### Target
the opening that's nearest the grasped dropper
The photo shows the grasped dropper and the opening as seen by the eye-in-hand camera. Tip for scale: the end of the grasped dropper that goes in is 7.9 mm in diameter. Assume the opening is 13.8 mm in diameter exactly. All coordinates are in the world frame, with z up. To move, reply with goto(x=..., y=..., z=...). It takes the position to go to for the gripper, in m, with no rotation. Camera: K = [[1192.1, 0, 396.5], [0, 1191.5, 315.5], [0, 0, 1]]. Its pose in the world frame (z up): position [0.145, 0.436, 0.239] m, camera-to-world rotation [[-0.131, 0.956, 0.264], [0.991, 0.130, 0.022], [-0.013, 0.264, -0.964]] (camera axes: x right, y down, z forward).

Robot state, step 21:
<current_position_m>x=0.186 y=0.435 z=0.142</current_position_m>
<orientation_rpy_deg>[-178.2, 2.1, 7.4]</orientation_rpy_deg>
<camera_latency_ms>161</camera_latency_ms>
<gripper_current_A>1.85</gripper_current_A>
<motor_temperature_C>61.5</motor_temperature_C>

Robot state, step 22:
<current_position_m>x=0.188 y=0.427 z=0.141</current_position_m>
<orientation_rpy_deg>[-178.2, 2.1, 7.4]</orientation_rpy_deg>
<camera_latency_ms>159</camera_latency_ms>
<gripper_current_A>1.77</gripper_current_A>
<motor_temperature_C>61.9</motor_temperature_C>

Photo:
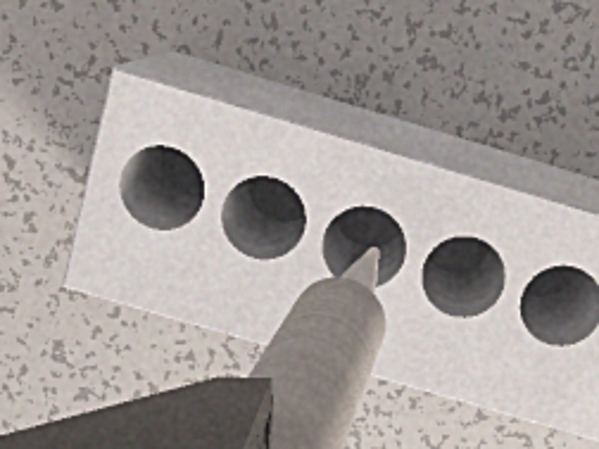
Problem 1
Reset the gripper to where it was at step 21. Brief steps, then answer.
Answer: Now at x=0.188 y=0.427 z=0.141
Move by x=-0.002 y=0.008 z=0.001
x: 0.188 - 0.002 = 0.186
y: 0.427 + 0.008 = 0.435
z: 0.141 + 0.001 = 0.142
Answer: goto(x=0.186, y=0.435, z=0.142)
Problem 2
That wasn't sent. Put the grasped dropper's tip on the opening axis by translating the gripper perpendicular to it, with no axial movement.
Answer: goto(x=0.191, y=0.425, z=0.141)
